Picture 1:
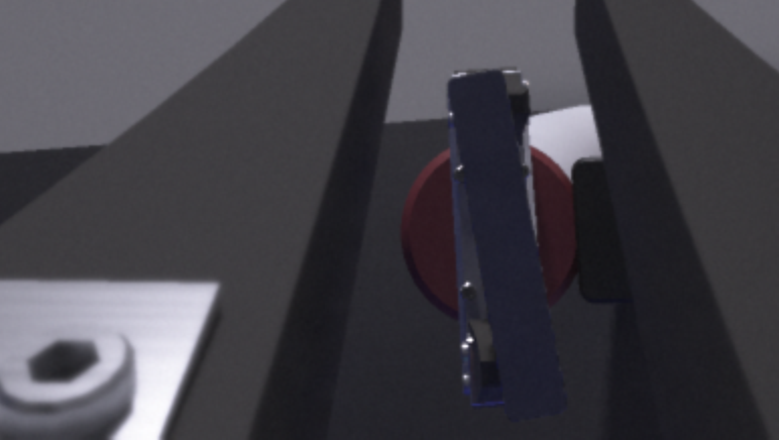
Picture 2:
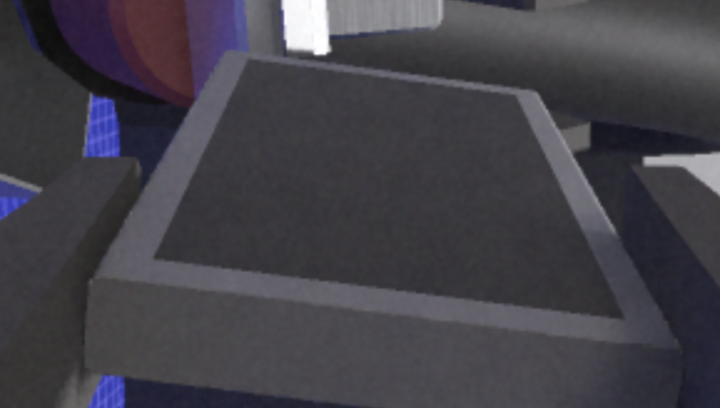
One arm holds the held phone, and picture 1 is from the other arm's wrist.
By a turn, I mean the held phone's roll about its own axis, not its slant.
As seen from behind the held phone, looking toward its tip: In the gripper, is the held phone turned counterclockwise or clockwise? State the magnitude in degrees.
Clockwise, 6.9°
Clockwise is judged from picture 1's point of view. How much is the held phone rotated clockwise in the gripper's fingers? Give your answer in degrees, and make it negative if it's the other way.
-6.9
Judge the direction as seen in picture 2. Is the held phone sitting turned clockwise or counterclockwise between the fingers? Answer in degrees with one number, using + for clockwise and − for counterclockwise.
6.9
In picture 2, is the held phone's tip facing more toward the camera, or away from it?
Away
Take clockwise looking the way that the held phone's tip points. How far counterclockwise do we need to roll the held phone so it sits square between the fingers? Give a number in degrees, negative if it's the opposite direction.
6.9
